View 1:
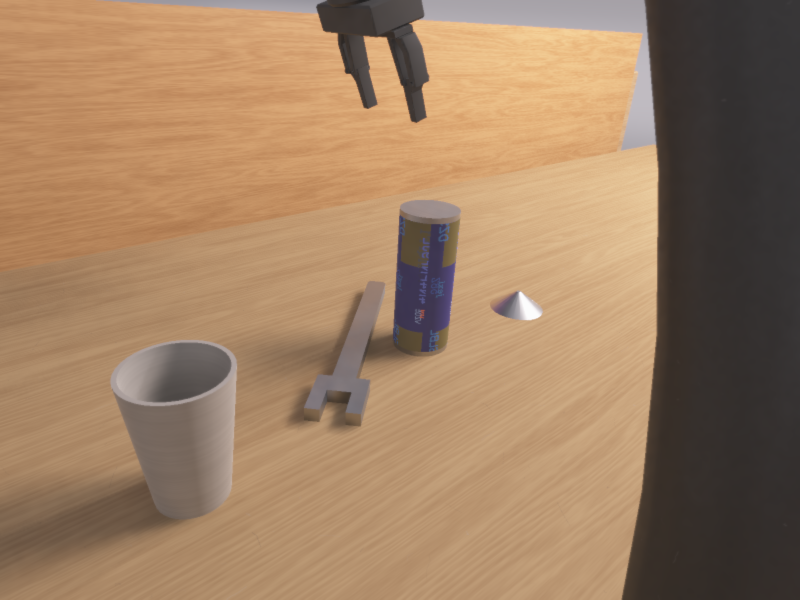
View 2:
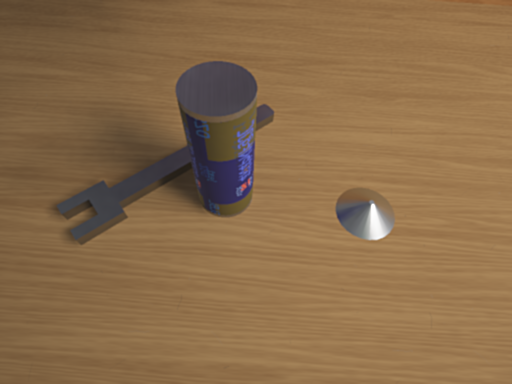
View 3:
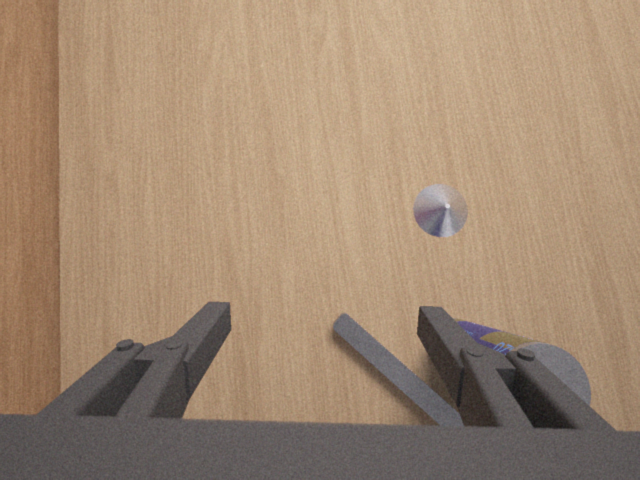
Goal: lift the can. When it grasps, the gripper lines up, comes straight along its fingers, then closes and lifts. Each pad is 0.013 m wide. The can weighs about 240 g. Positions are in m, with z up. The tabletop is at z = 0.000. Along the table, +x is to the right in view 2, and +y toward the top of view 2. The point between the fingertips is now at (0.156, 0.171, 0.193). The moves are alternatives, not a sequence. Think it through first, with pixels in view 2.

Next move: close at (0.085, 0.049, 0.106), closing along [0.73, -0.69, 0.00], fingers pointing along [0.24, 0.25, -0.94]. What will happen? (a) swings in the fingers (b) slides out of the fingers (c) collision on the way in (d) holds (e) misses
Open fingertips: (181, 92) and (257, 150)
Their height above the table: 0.106 m
Way in: clear.
The fingers overlap it by 0.033 m from their tips.
Width at the pads: 0.052 m
Once gripped, the pads press on it head-on.
Weight: about 240 g
Center of mass: (222, 151)
The pads can hold that.
Answer: d

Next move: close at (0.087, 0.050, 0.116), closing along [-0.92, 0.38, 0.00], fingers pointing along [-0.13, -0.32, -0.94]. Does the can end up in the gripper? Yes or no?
Open fingertips: (168, 91) and (272, 125)
Their height above the table: 0.116 m
Way in: clear.
The fingers overlap it by 0.021 m from their tips.
Width at the pads: 0.052 m
Once gripped, the pads press on it head-on.
Weight: about 240 g
Center of mass: (222, 151)
The pads can hold that.
Answer: Yes
